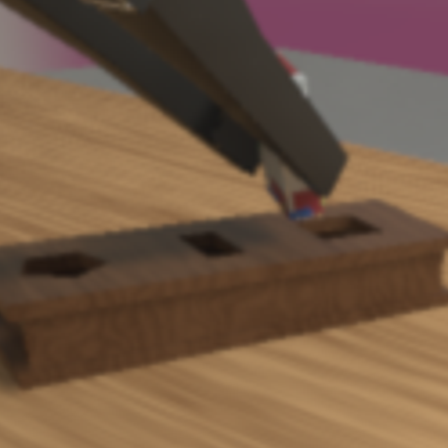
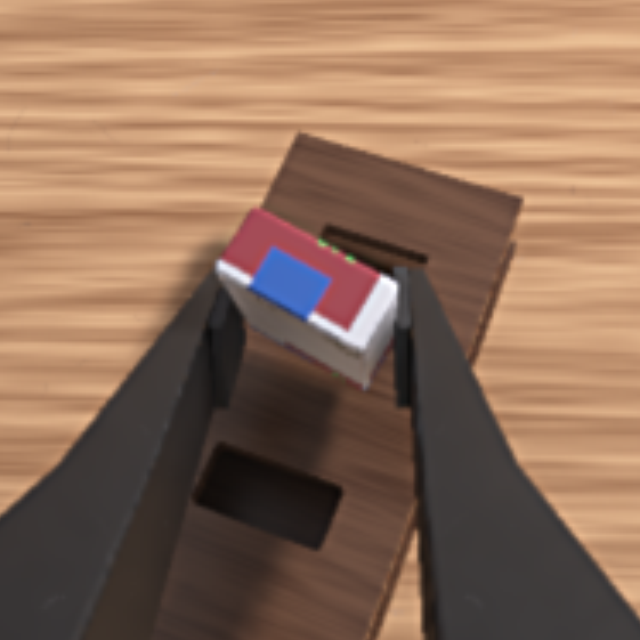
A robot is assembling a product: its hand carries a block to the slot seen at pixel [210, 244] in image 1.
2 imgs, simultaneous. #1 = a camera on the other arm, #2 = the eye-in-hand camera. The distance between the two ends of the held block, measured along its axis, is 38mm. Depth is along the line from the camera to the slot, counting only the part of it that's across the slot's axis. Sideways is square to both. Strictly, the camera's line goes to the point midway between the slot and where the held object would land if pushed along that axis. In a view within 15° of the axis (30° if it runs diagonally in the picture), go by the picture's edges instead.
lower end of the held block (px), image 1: (295, 202)
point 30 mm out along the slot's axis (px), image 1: (202, 132)
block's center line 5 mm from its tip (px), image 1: (292, 185)
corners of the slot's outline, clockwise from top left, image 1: (175, 235), (213, 230), (247, 253), (208, 259)
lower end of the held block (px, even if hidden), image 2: (321, 332)
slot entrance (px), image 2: (267, 494)
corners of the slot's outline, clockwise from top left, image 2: (217, 439), (346, 487), (320, 553), (188, 502)
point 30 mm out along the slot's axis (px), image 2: (236, 437)
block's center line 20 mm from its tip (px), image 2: (314, 306)
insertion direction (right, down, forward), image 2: [0.05, 0.49, 0.87]
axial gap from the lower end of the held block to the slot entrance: 9 mm
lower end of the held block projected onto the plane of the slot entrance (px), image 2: (326, 353)
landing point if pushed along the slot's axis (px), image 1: (296, 232)
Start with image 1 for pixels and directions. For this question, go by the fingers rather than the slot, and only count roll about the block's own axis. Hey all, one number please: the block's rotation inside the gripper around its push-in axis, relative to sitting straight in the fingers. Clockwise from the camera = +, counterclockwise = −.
30°
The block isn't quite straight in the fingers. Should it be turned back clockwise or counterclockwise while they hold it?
It should be turned back counterclockwise, 30 degrees.
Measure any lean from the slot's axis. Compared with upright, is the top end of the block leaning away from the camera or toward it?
toward
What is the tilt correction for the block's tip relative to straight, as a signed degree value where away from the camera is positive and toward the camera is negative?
-11°
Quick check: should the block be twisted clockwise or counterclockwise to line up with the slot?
counterclockwise
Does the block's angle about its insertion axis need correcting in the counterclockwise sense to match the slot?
Yes.
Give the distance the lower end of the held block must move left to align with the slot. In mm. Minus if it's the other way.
24
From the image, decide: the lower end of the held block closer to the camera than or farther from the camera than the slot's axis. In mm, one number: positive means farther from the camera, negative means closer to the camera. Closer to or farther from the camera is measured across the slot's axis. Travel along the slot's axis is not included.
11
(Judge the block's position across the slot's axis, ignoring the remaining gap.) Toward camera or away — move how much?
11 mm toward the camera.
